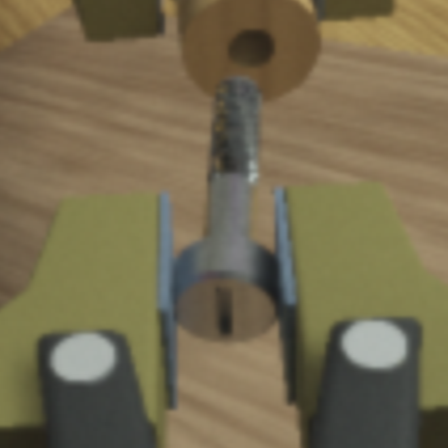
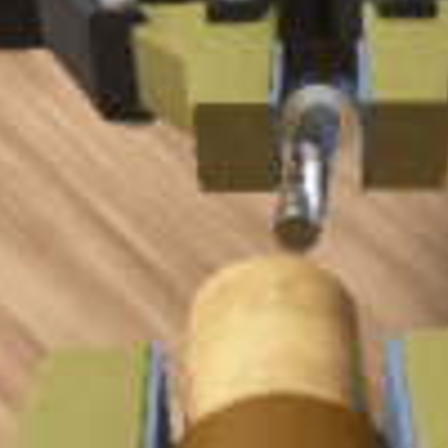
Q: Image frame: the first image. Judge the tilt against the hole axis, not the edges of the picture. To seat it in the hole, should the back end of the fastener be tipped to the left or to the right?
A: right
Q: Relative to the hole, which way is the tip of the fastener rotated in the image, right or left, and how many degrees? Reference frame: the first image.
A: Right, 9.3 degrees
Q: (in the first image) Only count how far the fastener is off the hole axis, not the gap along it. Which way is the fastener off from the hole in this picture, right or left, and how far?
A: Left, 2.5 mm
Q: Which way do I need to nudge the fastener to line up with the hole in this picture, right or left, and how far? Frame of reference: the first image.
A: Right, 2.5 mm
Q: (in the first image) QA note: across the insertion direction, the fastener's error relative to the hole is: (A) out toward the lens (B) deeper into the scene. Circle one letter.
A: A
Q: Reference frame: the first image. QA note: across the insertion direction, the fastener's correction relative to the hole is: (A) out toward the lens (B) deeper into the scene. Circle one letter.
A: B
